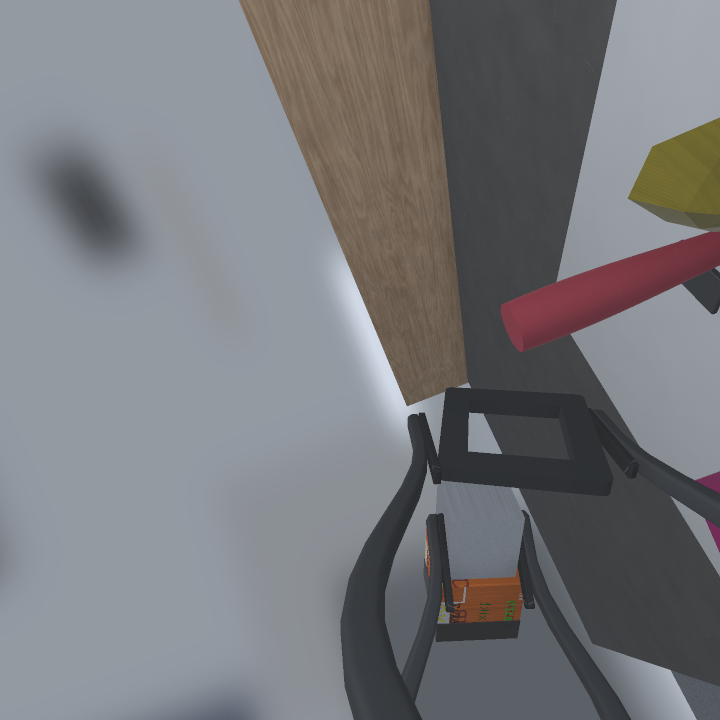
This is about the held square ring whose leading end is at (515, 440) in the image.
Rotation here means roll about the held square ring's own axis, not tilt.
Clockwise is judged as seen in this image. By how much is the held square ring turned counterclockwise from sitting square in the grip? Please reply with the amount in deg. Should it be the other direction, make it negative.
-14
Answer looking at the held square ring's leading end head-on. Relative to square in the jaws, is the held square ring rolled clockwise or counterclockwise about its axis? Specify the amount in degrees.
Counterclockwise, 14°
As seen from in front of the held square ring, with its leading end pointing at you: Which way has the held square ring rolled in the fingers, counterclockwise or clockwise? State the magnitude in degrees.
Counterclockwise, 14°
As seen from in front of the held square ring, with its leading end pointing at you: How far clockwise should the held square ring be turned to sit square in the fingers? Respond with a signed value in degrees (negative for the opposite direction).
14
